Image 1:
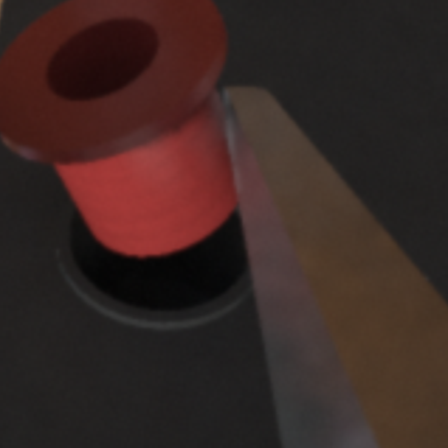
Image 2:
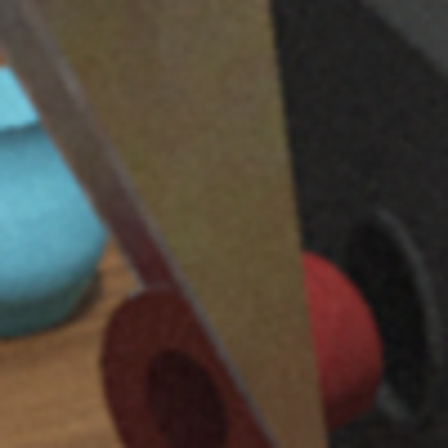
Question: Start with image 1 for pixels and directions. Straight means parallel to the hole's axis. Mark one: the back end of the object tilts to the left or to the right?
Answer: left
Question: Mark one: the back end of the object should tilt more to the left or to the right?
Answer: right
